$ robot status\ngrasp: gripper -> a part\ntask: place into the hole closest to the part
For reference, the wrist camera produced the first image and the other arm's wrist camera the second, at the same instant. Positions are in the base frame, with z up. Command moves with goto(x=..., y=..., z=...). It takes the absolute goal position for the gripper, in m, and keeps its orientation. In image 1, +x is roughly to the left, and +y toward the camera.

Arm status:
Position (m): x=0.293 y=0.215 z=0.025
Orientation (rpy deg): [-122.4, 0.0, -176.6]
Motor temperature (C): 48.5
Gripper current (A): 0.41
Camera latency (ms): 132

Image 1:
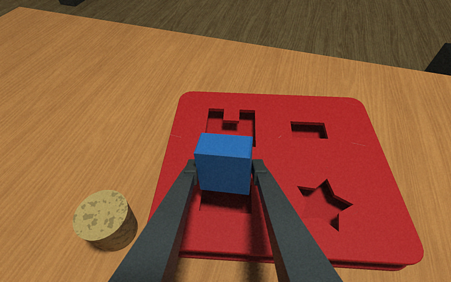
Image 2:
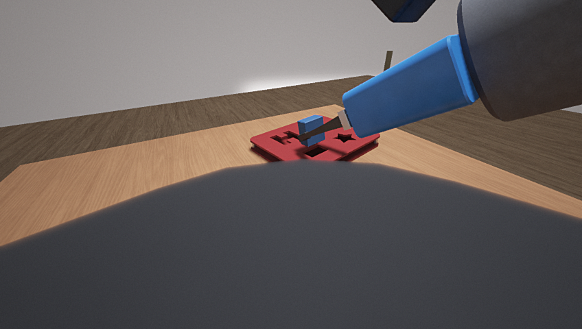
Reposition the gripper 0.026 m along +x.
goto(x=0.319, y=0.215, z=0.025)

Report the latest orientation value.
[-122.4, 0.0, -176.6]

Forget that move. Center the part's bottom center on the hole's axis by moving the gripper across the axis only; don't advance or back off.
goto(x=0.293, y=0.219, z=0.025)
